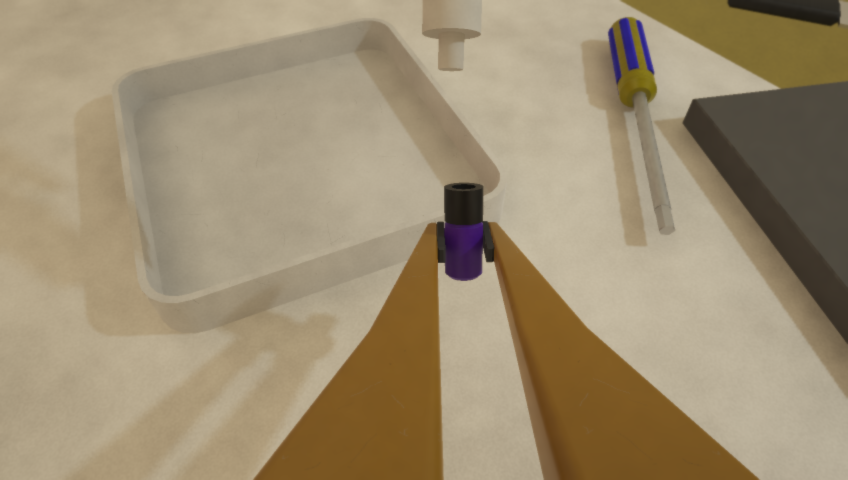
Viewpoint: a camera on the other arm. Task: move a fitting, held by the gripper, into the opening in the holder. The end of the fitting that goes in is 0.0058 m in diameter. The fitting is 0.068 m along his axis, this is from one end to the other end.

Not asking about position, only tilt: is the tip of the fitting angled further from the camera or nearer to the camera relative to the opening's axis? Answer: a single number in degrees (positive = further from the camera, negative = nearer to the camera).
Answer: -8
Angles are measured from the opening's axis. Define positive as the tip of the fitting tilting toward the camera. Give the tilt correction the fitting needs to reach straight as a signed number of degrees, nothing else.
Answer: -8
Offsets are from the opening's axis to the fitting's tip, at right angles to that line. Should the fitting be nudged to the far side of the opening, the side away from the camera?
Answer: Yes
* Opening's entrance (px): [463, 186]
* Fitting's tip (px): [450, 69]
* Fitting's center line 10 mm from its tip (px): [451, 23]
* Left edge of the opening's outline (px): [451, 186]
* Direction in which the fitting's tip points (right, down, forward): [-0.02, 0.99, 0.17]
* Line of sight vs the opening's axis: 78°
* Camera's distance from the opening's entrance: 14.1 cm
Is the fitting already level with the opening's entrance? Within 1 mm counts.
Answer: No
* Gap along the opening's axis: 28.4 mm
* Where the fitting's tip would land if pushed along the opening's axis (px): [451, 191]
